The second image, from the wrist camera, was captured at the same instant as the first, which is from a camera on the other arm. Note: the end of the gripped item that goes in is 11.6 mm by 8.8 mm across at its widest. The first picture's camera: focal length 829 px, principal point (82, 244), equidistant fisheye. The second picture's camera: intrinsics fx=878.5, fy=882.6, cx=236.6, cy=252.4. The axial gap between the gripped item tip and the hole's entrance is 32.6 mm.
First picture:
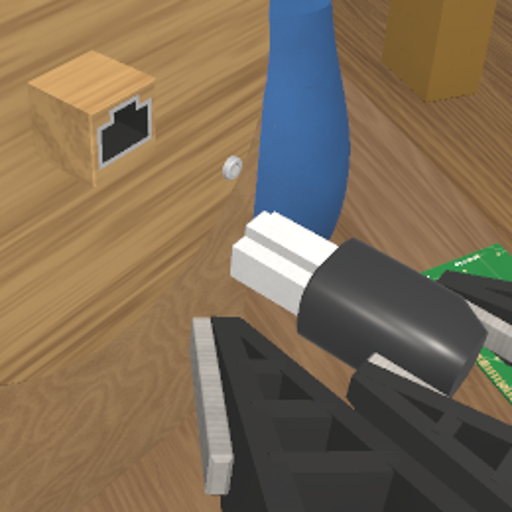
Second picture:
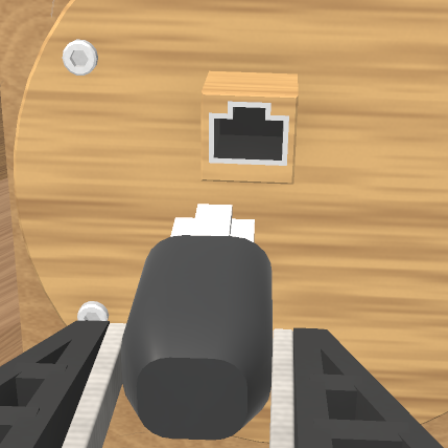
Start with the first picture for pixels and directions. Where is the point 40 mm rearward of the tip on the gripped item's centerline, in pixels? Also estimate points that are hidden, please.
(458, 362)
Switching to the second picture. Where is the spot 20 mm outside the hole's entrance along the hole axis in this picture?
(243, 176)
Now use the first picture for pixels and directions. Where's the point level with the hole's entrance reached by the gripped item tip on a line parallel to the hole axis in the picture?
(113, 165)
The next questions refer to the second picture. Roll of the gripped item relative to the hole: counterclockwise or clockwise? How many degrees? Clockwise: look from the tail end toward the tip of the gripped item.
Counterclockwise, 1°
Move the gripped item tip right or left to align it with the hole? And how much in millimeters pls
Right, 2.7 mm
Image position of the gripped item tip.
(215, 238)
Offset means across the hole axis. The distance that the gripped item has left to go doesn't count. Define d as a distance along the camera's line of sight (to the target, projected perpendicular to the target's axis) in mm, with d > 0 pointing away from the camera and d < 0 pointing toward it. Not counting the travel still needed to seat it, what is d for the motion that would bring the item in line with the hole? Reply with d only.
-6.0
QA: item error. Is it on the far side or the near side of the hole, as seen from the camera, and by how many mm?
Far side, 6.0 mm
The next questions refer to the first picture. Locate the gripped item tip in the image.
(251, 242)
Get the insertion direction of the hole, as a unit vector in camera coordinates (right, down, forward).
[-0.69, -0.45, 0.57]
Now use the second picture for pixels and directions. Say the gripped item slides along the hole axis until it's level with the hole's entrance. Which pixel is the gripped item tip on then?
(228, 168)
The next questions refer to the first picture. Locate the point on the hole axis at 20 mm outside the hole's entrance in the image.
(208, 176)
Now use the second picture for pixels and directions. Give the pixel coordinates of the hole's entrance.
(248, 139)
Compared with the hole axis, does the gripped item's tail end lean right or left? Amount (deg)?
Right, 1°
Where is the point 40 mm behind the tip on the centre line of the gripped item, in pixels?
(193, 391)
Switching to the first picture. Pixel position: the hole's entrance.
(125, 133)
